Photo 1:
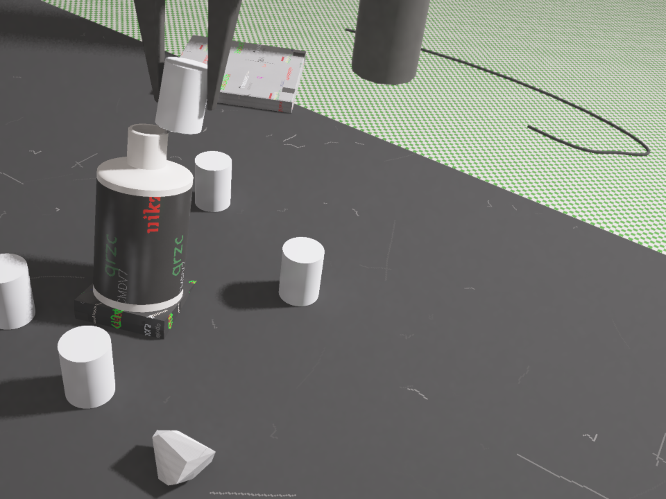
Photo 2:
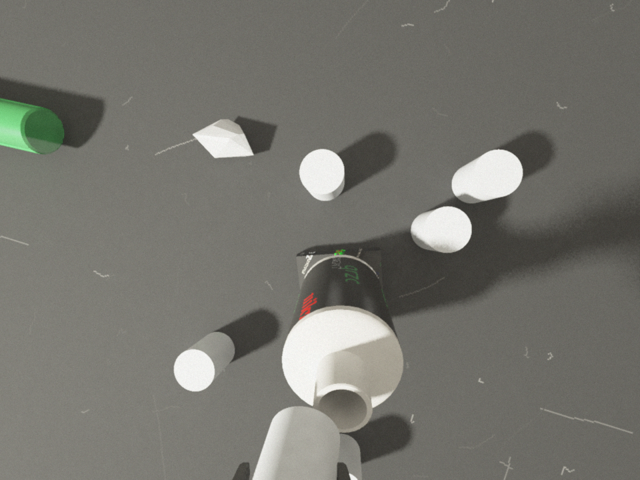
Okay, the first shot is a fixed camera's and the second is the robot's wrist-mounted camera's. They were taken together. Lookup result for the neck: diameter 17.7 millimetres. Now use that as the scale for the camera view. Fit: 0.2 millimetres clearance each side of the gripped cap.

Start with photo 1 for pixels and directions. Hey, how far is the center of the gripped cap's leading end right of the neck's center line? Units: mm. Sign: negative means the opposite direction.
+13.1
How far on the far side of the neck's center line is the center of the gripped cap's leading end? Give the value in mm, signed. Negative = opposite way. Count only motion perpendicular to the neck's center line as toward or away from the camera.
+1.8
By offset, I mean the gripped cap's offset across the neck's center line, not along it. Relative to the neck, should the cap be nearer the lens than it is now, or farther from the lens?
Nearer
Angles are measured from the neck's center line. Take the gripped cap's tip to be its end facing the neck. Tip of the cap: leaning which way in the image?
Left
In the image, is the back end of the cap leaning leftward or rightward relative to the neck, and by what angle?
Rightward, 5°
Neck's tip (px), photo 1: [148, 129]
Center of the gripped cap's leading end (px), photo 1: [178, 126]
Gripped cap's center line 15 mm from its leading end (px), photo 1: [183, 94]
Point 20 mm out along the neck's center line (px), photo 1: [151, 85]
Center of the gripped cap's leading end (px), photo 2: [305, 433]
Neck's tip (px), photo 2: [342, 409]
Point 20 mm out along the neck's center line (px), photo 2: [343, 475]
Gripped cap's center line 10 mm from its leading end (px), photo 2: [298, 466]
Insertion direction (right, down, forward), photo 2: [0.07, -0.27, 0.96]
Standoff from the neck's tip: 2.2 mm
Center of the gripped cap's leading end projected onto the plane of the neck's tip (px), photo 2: [305, 427]
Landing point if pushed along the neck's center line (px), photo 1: [177, 131]
